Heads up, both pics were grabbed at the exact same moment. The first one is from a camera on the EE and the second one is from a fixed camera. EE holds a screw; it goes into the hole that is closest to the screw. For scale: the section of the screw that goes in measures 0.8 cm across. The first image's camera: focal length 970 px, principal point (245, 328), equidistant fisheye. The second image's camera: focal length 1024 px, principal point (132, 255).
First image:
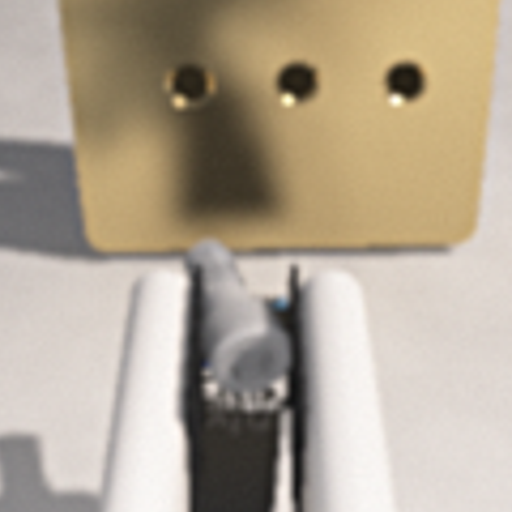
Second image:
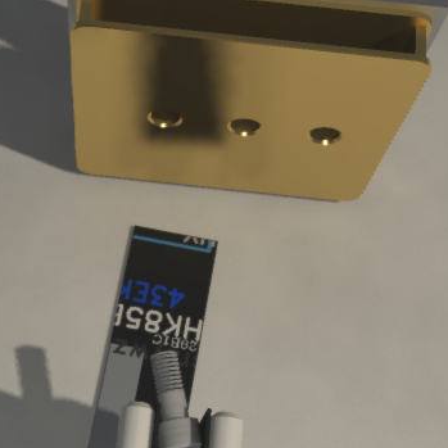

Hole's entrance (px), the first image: (190, 85)
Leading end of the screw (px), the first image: (206, 260)
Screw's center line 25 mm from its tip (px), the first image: (248, 353)
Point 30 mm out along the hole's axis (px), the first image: (182, 141)
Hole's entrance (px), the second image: (165, 118)
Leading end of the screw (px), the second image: (163, 354)
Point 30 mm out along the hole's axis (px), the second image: (155, 205)
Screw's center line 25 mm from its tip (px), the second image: (179, 441)
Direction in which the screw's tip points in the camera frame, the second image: [-0.17, -0.92, 0.34]
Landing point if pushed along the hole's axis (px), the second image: (186, 119)
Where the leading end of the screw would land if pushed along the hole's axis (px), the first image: (218, 81)

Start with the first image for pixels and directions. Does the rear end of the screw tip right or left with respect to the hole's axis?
Right

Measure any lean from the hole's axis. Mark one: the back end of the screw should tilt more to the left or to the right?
left

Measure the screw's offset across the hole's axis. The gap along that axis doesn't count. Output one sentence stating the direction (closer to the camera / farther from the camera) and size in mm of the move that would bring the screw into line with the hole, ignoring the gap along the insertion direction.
Move it 1.8 mm farther from the camera.
